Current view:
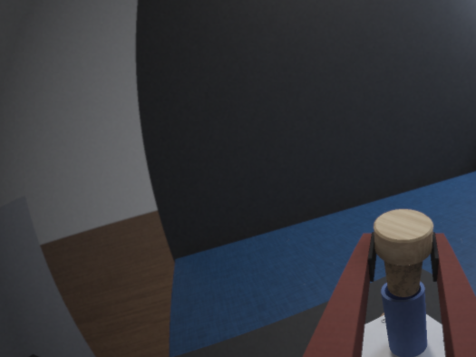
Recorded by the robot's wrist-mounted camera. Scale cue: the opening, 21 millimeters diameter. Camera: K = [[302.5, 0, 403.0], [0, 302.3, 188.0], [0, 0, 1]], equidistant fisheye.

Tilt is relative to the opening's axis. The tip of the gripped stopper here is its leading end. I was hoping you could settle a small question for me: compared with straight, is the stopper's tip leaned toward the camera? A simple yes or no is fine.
No

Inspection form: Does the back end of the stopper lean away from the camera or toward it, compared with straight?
The back end leans 10.9° toward the camera.

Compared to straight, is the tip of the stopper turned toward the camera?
No

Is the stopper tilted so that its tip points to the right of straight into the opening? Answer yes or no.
no
